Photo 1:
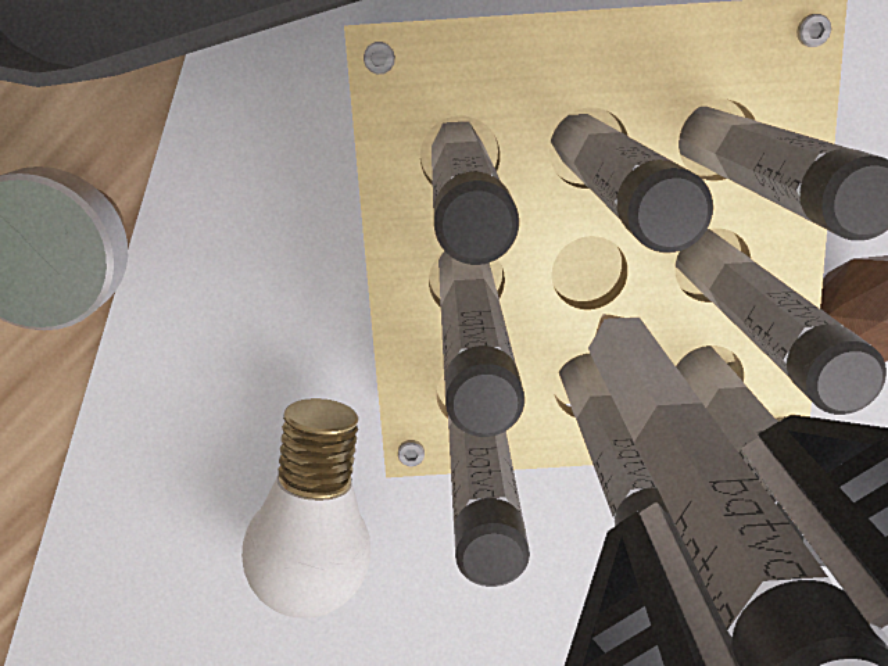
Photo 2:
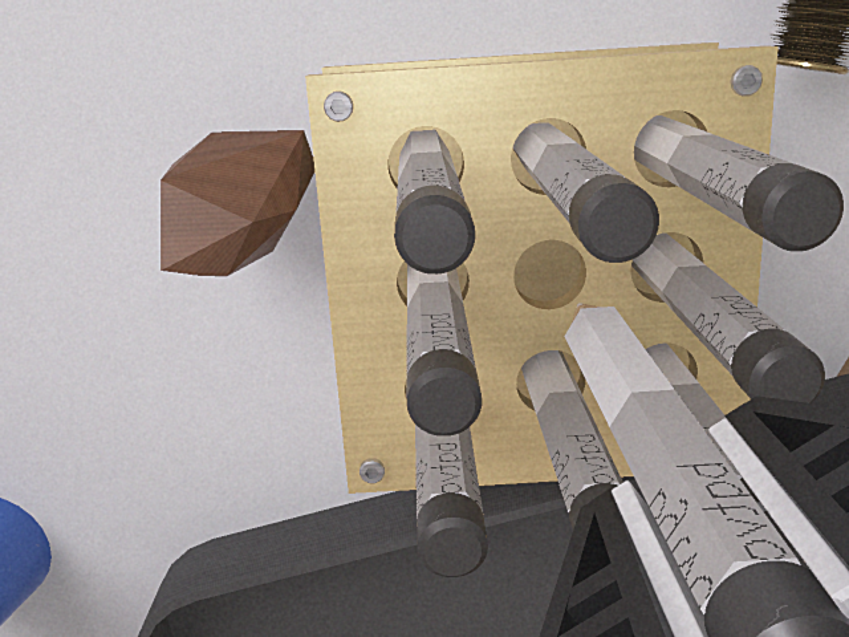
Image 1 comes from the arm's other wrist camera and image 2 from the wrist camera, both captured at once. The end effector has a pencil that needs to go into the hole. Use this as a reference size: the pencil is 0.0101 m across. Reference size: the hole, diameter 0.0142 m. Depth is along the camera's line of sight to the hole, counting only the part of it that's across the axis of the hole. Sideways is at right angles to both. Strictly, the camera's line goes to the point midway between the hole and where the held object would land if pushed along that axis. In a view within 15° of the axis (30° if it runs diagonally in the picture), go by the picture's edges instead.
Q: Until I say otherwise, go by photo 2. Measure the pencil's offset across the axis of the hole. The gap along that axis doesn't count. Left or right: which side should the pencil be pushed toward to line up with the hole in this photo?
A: left

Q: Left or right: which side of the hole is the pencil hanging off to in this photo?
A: right
